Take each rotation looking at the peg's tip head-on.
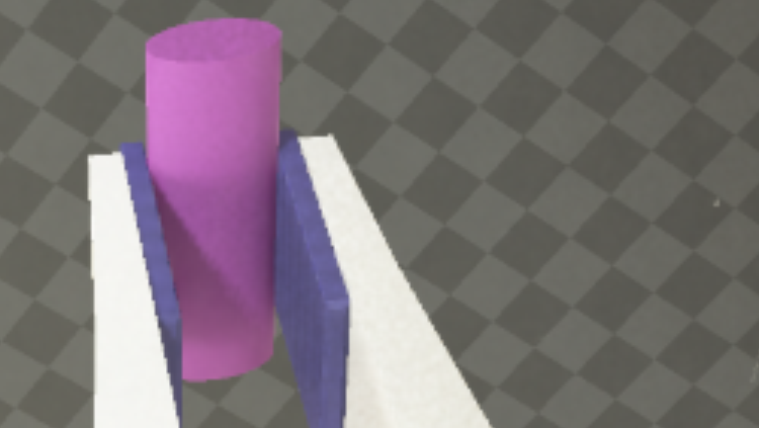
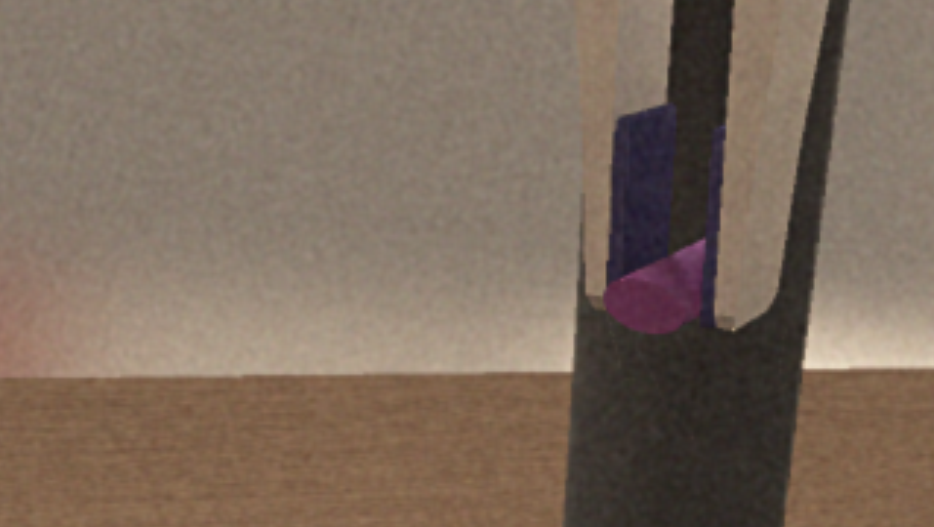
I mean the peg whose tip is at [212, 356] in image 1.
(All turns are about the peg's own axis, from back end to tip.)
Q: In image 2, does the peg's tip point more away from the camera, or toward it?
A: toward
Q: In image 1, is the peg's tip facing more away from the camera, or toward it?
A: away
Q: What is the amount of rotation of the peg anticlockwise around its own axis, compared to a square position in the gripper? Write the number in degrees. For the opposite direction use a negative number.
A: -7
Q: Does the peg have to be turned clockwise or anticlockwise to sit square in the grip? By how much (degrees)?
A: 7° anticlockwise
